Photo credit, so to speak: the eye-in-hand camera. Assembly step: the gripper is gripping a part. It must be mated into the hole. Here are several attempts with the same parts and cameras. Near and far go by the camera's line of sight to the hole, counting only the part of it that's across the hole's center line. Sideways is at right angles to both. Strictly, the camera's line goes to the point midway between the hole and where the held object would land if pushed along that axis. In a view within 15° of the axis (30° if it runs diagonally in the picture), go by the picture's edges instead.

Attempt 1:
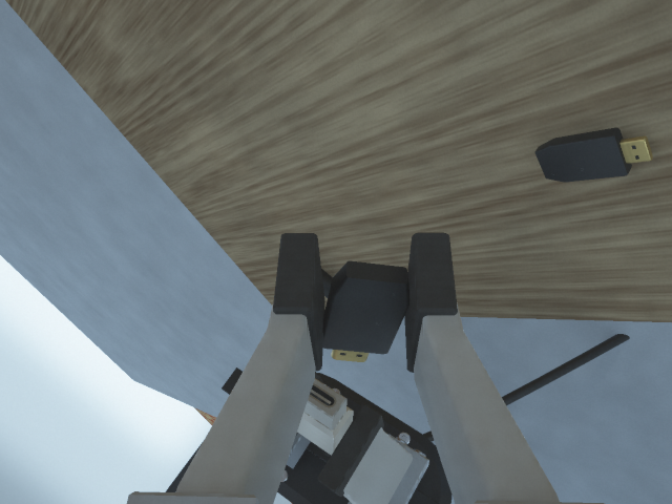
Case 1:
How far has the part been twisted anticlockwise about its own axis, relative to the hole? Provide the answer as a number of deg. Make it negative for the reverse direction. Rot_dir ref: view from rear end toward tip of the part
32.4
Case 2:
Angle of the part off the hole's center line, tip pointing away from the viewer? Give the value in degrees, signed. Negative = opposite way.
1.5
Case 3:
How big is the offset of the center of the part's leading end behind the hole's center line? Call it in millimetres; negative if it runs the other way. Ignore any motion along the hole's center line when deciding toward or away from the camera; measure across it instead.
-4.1
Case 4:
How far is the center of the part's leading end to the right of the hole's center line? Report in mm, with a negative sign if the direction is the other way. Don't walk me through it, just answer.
6.8
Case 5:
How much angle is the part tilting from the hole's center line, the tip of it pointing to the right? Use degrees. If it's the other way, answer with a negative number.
-7.1
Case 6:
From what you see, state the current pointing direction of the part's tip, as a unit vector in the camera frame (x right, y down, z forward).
[-0.14, 0.61, 0.78]

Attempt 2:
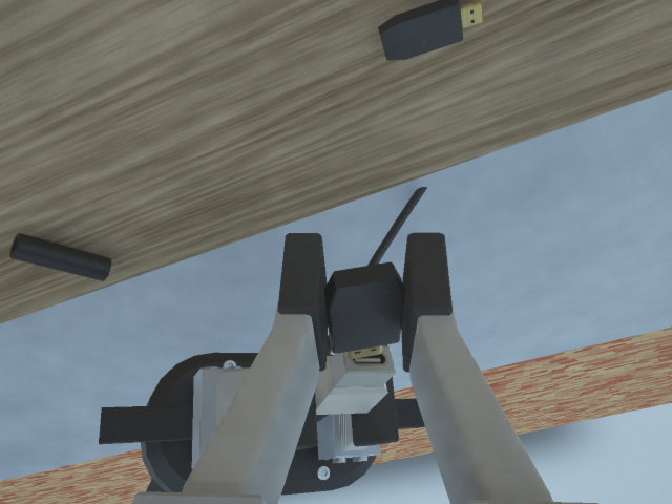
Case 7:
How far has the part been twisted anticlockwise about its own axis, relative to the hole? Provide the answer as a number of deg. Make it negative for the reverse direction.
0.4
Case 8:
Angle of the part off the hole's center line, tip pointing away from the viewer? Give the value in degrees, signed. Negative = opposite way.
15.7
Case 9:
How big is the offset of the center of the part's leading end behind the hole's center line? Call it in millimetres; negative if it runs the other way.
-2.0
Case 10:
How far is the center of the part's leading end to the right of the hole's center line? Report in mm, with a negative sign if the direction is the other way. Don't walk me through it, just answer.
-1.8
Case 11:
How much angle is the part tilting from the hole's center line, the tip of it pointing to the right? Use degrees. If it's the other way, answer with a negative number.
15.4
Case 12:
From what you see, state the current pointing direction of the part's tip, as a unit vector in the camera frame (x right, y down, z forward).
[0.04, 0.58, 0.82]

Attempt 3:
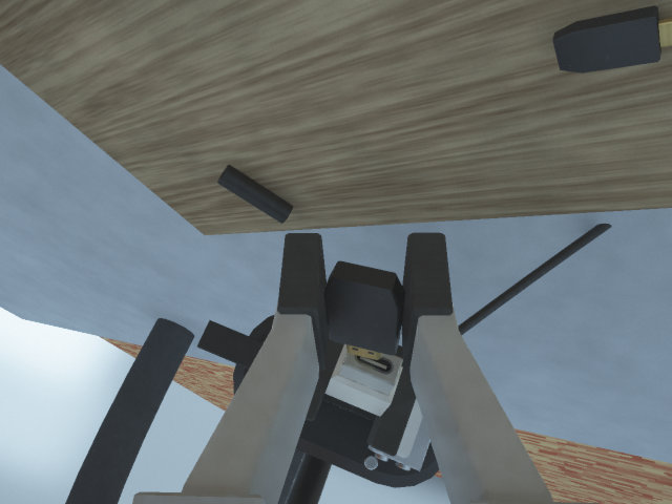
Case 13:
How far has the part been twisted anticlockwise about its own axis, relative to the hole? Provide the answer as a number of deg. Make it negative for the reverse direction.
4.6
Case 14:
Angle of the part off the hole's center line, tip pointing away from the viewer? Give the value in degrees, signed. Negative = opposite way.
-0.9
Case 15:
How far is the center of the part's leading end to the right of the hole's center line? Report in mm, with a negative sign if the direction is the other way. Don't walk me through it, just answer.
-2.9
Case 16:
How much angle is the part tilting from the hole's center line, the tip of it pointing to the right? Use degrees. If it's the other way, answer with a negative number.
11.0
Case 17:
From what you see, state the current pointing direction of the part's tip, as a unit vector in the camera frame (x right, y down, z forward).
[0.04, 0.58, 0.82]

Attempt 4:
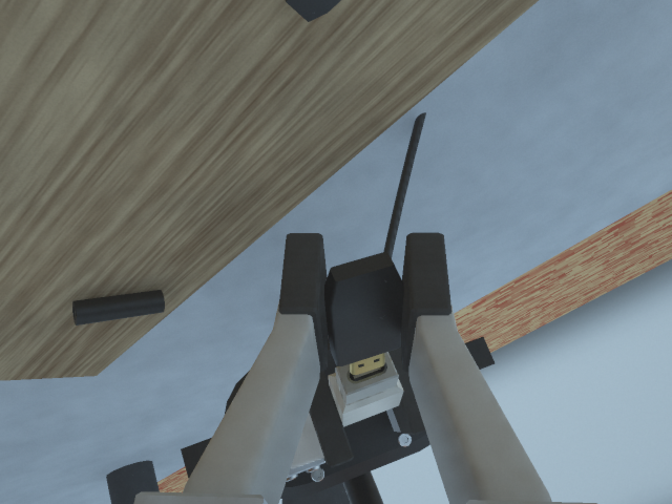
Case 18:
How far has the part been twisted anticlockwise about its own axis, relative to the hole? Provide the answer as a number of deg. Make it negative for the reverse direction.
-1.6
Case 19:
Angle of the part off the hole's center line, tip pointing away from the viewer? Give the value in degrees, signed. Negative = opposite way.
-13.8
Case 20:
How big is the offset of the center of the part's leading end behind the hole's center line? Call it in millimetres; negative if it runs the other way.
0.0
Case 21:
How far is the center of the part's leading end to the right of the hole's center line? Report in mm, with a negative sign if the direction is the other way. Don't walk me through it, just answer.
0.0
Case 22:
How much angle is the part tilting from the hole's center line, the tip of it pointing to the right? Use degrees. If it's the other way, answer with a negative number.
5.6
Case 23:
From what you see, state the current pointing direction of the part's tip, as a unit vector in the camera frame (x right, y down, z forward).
[0.07, 0.70, 0.71]

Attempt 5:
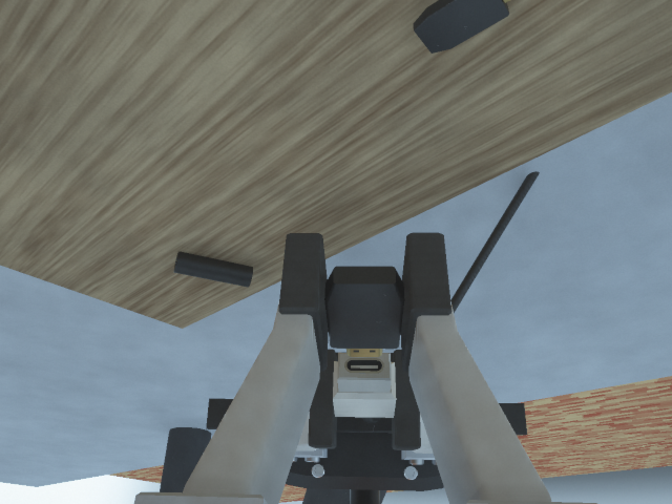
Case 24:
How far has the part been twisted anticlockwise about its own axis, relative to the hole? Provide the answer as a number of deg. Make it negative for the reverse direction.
0.0
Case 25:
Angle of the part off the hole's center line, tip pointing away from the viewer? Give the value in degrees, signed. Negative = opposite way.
0.0
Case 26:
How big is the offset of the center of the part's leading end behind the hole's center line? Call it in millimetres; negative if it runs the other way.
0.0
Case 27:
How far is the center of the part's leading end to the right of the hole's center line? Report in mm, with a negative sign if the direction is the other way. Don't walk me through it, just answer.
0.0
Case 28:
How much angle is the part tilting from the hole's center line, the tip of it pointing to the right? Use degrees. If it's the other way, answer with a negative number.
0.0
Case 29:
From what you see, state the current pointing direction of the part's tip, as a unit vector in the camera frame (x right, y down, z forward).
[0.04, 0.58, 0.82]

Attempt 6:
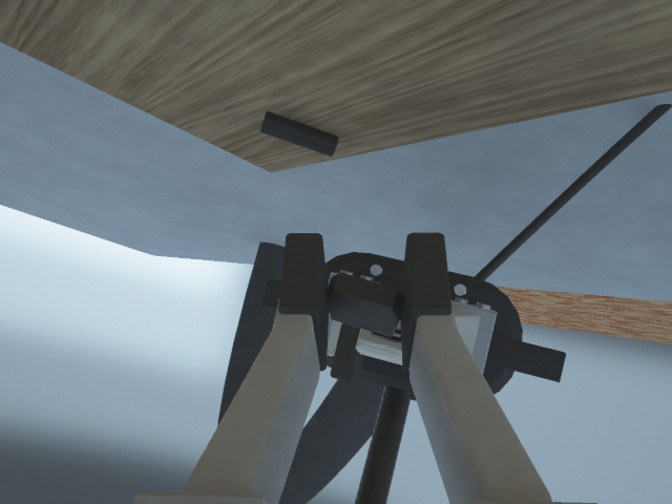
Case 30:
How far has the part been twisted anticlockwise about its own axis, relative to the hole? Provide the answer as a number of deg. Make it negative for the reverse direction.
-1.3
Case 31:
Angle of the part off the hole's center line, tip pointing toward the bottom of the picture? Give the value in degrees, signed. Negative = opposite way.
1.4
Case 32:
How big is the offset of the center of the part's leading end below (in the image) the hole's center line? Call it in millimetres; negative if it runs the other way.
-1.1
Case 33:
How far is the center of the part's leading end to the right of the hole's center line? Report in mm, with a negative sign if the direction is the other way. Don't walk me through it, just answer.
-5.4
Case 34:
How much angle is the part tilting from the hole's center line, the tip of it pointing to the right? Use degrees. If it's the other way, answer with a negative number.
-5.8
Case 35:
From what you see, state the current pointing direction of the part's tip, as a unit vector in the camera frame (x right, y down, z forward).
[0.04, 0.31, 0.95]

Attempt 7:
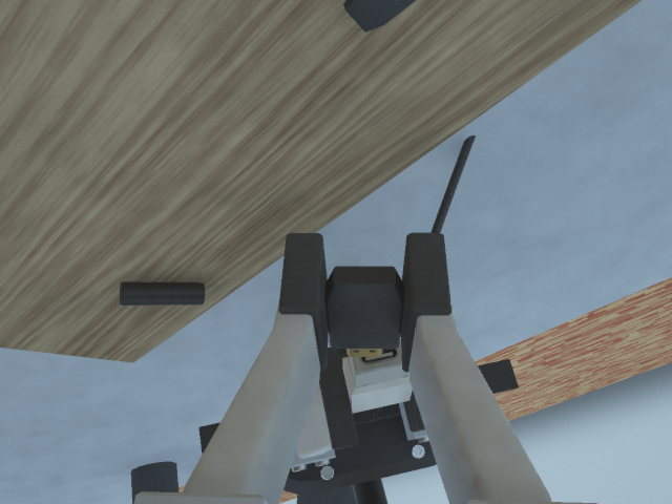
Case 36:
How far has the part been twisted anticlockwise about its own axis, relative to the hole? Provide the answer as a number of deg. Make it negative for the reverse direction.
-13.9
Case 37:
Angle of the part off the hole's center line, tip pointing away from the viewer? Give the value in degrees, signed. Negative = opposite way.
-1.0
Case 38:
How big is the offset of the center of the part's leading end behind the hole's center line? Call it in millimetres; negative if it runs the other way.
-1.0
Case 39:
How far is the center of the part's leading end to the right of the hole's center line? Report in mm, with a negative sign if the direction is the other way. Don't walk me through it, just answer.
-3.5
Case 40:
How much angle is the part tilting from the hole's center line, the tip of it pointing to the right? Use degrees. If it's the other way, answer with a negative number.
0.9
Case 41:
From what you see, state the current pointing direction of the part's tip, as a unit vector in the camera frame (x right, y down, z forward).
[0.04, 0.58, 0.82]

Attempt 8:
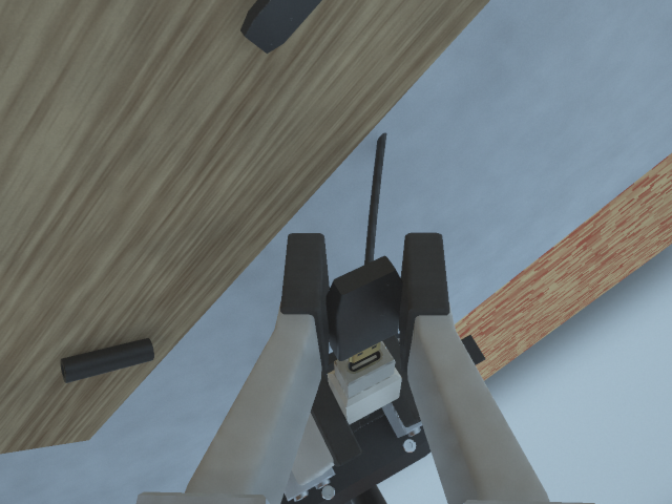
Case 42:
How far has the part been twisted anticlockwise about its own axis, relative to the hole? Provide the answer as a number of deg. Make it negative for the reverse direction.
0.0
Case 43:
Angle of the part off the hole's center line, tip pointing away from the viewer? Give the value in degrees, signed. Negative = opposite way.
-0.1
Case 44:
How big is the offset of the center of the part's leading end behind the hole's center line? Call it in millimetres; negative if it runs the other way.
0.0
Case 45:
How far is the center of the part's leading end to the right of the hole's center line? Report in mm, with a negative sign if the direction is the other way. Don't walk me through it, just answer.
0.0
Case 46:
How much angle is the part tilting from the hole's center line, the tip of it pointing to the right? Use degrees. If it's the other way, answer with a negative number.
0.0
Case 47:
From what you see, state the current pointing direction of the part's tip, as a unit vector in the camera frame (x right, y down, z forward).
[0.04, 0.58, 0.82]
